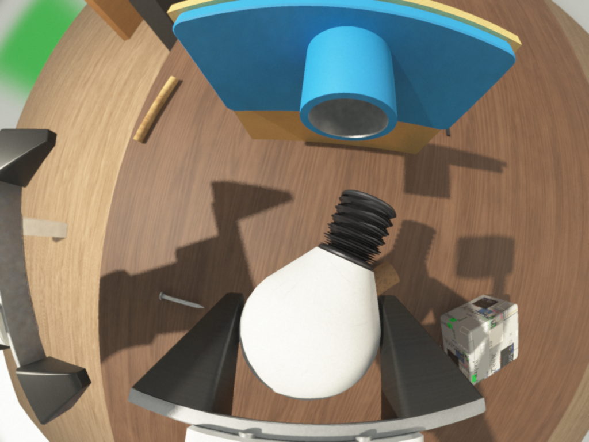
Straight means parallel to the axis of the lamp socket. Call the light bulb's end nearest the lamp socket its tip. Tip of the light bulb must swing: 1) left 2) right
1
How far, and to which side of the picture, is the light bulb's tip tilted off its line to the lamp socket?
18° to the right
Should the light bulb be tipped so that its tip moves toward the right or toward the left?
Its tip should move toward the left.
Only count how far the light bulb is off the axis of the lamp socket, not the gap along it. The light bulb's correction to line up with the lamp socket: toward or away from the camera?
Toward
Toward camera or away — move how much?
28 mm toward the camera.
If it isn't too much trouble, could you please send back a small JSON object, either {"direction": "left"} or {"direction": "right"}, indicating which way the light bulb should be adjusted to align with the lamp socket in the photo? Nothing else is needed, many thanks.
{"direction": "left"}
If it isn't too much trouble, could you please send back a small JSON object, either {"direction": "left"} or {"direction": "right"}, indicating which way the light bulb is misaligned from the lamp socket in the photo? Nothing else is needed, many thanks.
{"direction": "right"}
